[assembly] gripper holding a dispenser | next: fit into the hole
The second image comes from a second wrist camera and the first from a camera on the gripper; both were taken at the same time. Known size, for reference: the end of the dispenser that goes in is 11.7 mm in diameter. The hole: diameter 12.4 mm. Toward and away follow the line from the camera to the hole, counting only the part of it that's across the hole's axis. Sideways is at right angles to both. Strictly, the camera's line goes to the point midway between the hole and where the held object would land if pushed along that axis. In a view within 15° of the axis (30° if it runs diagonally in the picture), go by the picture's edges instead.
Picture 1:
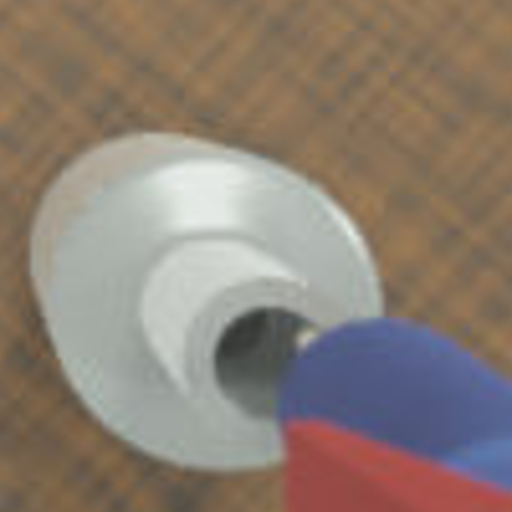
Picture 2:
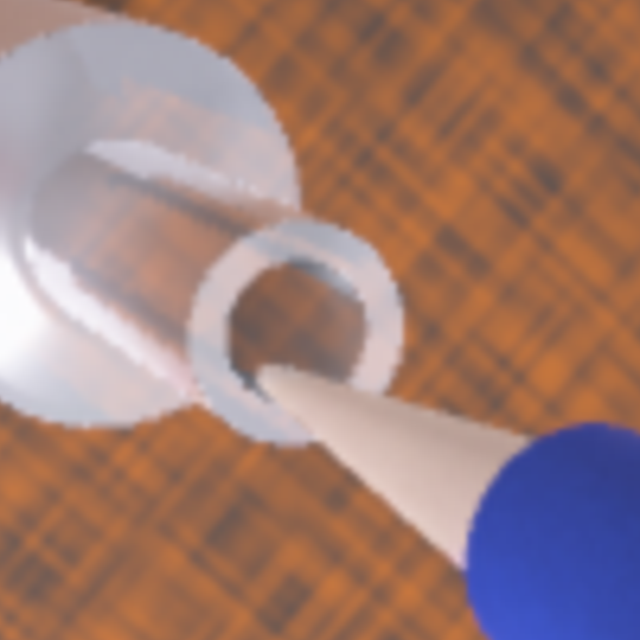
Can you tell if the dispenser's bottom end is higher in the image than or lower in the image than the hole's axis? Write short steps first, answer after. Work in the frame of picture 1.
Tip at (309, 341), hole at (273, 365)
Gap along the axis ≈ 2.6 mm
Pushed straight in, it lands at (305, 337)
Its miss has a component of 28.2 px toward the top of the picture
Scale that way ≈ 9.45 px/mm
Offset = 28.2 / 9.45 = 3.0 mm
So: higher
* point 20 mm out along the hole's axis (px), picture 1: (306, 395)
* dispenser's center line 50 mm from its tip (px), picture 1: (388, 423)
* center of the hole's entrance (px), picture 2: (296, 333)
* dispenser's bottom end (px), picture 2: (270, 377)
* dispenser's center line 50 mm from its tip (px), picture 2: (597, 559)
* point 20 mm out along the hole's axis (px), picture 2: (397, 390)
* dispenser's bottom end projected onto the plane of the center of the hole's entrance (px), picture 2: (259, 370)

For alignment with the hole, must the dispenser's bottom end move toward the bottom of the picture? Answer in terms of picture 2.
no

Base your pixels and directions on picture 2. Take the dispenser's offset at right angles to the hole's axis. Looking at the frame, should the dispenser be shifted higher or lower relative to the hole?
Higher
